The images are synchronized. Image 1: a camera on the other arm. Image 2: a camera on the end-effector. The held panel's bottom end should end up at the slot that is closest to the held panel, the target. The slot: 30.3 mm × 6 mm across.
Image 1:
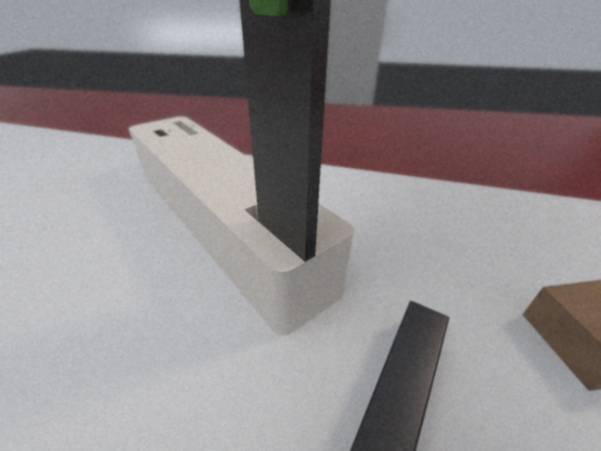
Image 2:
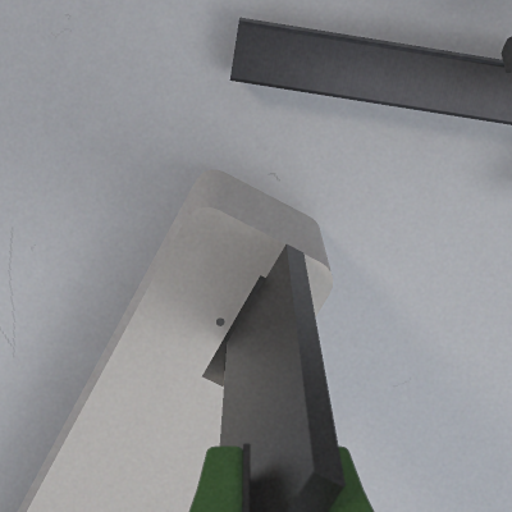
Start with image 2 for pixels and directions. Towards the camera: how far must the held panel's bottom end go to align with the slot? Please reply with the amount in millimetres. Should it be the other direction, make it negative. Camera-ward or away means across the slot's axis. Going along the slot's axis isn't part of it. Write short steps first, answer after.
Image 2: tip at (264, 298), slot at (241, 332)
Image 1: tip at (284, 238), slot at (270, 224)
Let g be the gap along the axis, d the offset away from image 2's camera, and s the offset to the right in image 2
s ≈ 5.6 mm
In image 2 it looks -8.1 mm out along the axis: 0.43 g + 0.9 d - 0.03 s = -8.1
In image 1 it looks -5.4 mm out along the axis: 0.8 g + 0.29 d - 0.53 s = -5.4
Solving: g = 0.2 mm, d = -8.9 mm
Final answer: -8.9

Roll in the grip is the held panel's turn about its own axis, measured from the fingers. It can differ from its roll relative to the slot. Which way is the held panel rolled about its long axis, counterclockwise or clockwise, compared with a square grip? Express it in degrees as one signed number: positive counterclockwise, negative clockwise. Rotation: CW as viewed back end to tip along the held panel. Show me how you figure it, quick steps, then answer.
Across its tip, its midline runs from (256, 293) to (273, 302)
Square in the fingers, that would run from (254, 298) to (274, 298)
So it's rolled about 29° clockwise
Final answer: -29

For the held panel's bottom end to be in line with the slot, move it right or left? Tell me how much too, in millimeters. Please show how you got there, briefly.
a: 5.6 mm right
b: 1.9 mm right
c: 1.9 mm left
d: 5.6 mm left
Tip at (264, 298), slot at (241, 332)
Gap along the axis ≈ 0.1 mm
Pushed straight in, it lands at (264, 298)
Its miss has a component of 23.3 px right
Scale that way ≈ 4.17 px/mm
Offset = 23.3 / 4.17 = 5.6 mm
Final answer: d
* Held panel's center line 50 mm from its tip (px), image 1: (281, 96)
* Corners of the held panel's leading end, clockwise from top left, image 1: (258, 221), (268, 217), (315, 256), (304, 262)
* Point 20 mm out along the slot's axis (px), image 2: (240, 372)
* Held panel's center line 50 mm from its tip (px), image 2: (268, 409)
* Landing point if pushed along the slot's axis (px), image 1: (284, 238)
